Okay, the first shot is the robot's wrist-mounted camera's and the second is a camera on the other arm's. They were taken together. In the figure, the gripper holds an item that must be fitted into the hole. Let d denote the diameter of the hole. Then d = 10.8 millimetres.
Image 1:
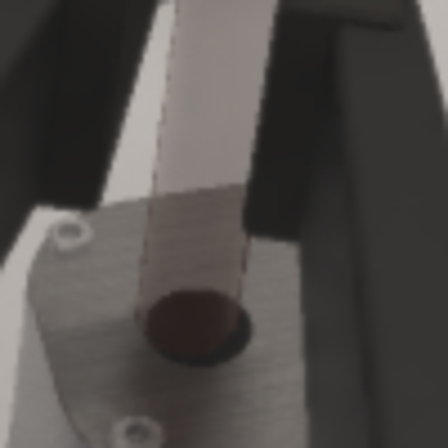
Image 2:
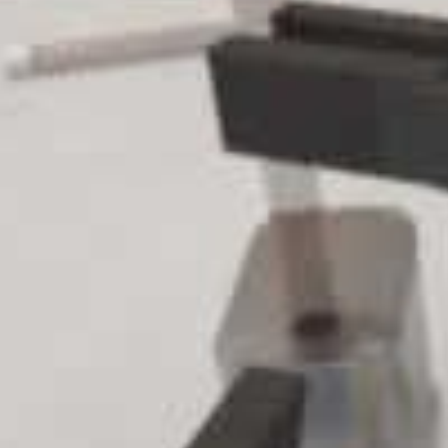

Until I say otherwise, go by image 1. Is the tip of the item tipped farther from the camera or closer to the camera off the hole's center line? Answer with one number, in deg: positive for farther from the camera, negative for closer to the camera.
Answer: 0
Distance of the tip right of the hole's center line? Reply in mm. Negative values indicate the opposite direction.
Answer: -1.4
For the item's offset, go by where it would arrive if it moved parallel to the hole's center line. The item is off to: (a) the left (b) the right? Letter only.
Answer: a
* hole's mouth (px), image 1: [198, 326]
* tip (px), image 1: [185, 321]
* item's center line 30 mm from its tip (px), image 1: [221, 67]
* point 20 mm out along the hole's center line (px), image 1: [223, 162]
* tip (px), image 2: [314, 323]
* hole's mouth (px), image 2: [314, 324]
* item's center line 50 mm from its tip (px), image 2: [278, 102]
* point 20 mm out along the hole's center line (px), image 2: [301, 242]
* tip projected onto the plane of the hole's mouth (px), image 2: [315, 328]
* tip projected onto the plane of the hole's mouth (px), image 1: [184, 332]
